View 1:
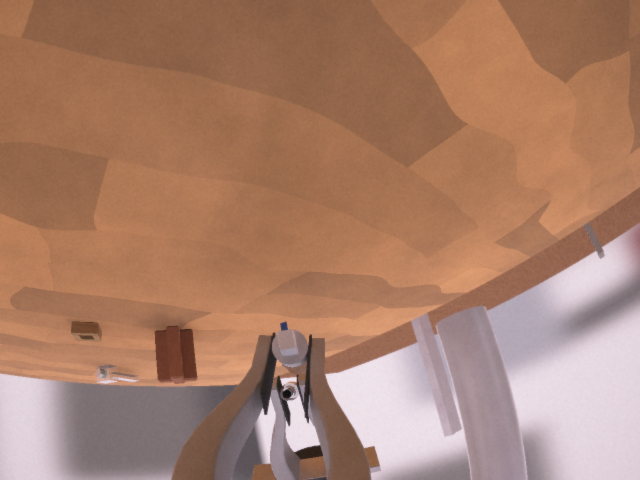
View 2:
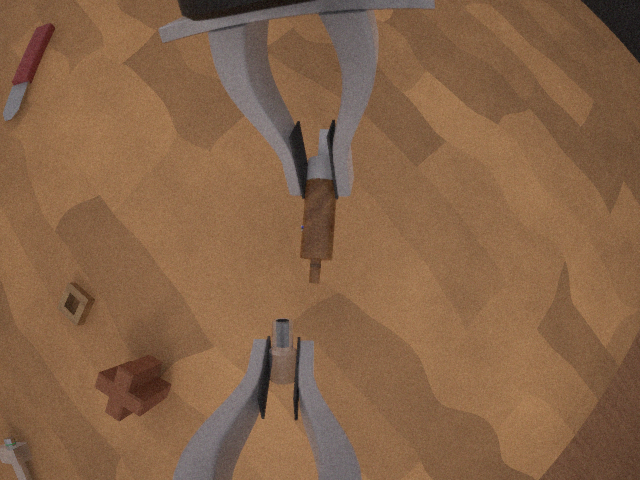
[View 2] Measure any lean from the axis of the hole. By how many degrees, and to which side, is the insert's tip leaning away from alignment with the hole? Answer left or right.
4 degrees, left
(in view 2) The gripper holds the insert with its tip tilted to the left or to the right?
The tip is tilted to the left.
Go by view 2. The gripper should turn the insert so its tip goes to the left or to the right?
So the tip goes to the right.
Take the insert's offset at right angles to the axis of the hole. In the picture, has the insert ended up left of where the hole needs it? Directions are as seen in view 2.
No
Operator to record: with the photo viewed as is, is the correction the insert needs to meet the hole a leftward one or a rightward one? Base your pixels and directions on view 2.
Leftward
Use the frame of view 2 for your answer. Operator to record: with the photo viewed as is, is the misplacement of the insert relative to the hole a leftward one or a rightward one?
Rightward
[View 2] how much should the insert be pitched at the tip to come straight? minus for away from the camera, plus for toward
-8°
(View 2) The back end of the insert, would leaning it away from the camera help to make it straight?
No
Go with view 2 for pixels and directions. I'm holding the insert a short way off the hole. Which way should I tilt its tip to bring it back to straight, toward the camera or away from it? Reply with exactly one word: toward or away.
away
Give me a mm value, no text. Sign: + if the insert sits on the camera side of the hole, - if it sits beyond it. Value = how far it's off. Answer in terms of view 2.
-15
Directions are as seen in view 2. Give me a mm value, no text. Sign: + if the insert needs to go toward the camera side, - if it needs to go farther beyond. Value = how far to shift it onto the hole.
15
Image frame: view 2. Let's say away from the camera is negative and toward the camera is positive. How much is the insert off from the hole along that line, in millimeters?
-15 mm
